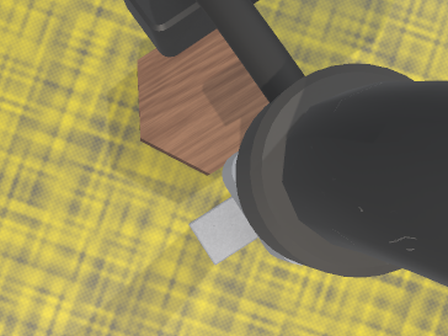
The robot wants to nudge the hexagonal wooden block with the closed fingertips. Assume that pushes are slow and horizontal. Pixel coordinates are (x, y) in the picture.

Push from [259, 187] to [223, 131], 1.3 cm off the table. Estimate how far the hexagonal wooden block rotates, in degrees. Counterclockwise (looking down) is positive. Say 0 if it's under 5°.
0
